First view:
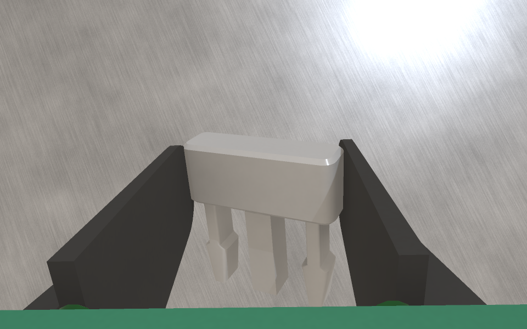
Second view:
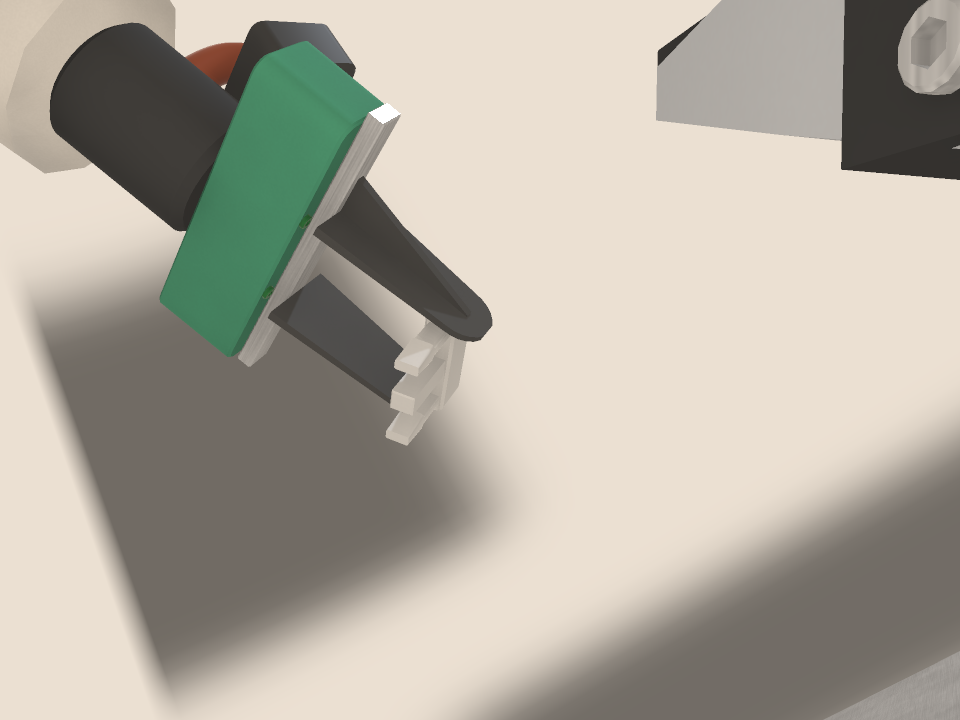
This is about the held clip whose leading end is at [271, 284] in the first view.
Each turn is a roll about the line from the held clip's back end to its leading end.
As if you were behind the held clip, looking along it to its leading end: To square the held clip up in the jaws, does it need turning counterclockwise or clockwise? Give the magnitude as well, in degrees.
Counterclockwise, 23.2°
